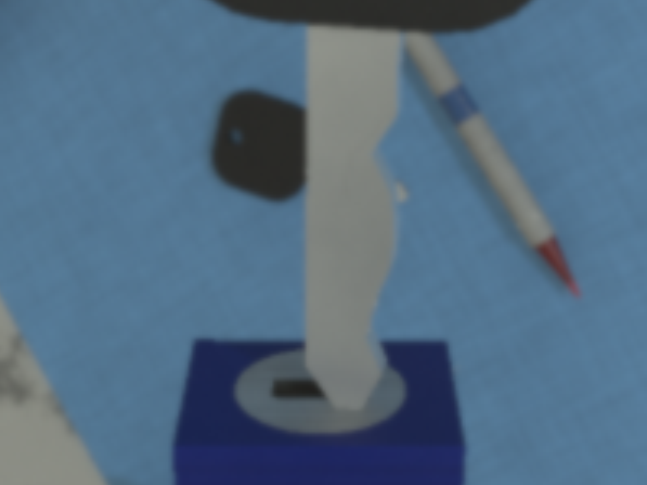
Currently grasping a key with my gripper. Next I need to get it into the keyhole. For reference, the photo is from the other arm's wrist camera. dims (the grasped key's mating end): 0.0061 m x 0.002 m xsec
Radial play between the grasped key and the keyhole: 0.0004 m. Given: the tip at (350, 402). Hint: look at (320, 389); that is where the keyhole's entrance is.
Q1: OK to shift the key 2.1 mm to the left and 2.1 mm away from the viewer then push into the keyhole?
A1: Not yet. Turn the key 13° anticlockwise, as seen from its tail end. Then make that move, and push it straight in.
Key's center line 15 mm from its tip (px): (354, 200)
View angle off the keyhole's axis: 61°
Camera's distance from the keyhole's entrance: 9.8 cm
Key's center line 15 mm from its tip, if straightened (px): (354, 200)
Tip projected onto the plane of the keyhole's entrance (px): (350, 404)
